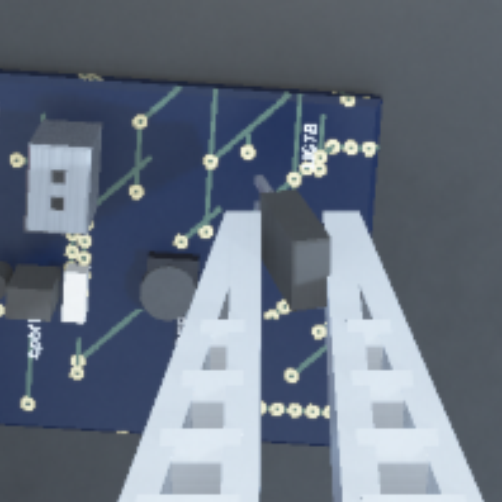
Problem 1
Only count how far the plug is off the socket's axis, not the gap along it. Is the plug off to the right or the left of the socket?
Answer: It's off to the right.

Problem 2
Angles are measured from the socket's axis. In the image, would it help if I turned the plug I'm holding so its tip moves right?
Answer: Yes

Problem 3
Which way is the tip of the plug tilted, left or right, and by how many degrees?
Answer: Left, 15 degrees
